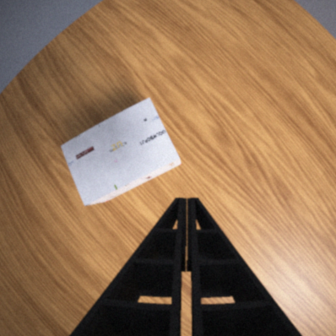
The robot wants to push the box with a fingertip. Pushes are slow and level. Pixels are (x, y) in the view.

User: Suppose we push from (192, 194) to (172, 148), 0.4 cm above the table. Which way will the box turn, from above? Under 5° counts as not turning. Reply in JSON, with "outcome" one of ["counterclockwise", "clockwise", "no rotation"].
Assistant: {"outcome": "counterclockwise"}
